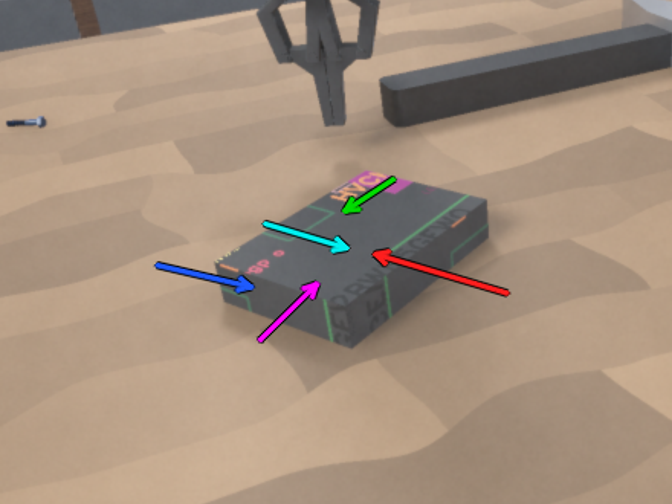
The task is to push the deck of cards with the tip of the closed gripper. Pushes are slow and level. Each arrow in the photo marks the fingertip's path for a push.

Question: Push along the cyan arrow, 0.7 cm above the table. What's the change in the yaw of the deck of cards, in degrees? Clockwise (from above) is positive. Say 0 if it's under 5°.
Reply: 0
